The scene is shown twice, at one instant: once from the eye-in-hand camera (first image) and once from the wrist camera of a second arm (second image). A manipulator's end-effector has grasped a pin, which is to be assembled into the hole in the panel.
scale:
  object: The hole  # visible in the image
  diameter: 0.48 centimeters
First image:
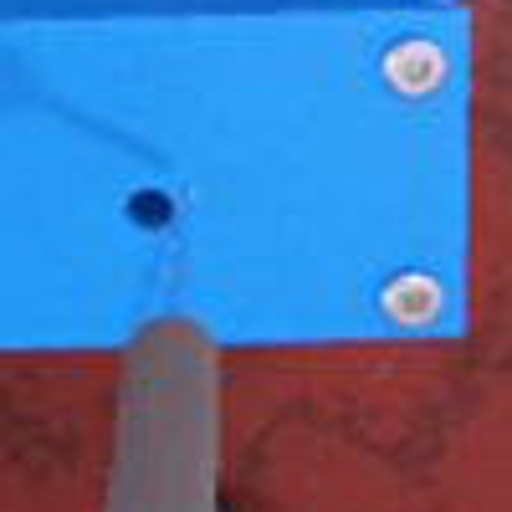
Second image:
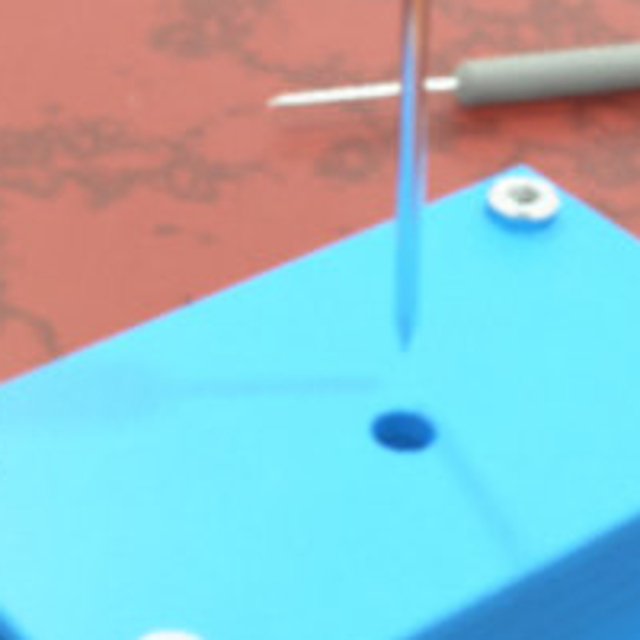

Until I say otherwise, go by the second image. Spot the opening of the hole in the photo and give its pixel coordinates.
(402, 430)
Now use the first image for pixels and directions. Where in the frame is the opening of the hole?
(149, 210)
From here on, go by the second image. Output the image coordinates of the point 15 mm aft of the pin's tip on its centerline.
(410, 177)
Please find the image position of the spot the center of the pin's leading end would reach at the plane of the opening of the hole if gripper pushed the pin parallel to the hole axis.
(401, 381)
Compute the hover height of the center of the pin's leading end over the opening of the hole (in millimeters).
3
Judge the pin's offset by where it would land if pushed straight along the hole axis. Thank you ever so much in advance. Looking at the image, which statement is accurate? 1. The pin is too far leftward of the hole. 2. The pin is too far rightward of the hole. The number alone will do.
1
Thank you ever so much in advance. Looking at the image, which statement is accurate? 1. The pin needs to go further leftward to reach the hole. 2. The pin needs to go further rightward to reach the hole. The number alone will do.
2
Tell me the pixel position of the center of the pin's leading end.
(404, 354)
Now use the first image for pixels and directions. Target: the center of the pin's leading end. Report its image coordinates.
(184, 182)
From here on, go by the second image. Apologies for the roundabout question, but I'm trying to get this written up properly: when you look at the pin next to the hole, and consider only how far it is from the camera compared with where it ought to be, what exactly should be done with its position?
Move it closer to the camera
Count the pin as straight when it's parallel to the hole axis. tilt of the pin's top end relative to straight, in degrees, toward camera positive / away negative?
-3°
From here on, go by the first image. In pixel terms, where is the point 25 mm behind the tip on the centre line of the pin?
(176, 297)
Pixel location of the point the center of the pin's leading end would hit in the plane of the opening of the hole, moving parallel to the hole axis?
(184, 170)
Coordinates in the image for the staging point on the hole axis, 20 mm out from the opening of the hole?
(146, 318)
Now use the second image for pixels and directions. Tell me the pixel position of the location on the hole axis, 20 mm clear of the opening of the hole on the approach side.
(435, 200)
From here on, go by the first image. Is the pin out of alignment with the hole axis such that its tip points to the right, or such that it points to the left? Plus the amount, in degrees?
2 degrees right
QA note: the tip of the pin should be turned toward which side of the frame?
Left
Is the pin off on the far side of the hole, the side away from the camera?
No
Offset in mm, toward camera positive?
5 mm
